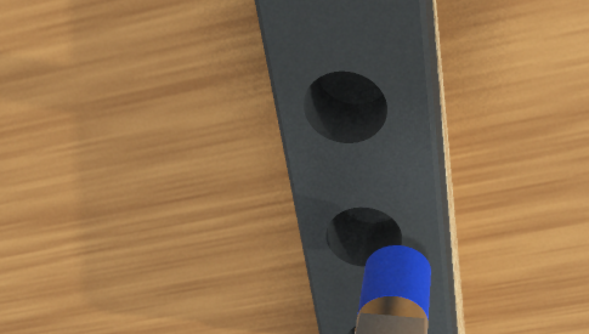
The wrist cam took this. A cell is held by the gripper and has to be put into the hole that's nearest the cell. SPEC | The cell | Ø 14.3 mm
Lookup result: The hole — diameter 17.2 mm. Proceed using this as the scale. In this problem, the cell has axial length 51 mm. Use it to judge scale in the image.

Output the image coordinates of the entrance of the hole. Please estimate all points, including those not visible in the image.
[364, 237]

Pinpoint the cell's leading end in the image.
[398, 269]

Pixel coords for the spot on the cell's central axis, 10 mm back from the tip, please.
[394, 302]

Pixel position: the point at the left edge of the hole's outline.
[326, 233]

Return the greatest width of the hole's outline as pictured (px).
76

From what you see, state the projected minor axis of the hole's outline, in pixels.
59

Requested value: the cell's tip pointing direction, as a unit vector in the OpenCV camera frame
[0.00, -0.52, 0.85]

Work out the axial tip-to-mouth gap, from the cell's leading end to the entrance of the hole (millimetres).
9.6

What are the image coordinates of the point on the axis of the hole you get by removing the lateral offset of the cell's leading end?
[359, 266]

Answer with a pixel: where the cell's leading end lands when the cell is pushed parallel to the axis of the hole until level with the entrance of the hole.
[401, 241]

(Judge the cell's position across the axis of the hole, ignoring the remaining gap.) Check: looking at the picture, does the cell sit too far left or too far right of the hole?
Too far right

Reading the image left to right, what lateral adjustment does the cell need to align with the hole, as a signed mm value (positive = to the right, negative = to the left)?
-8.3 mm
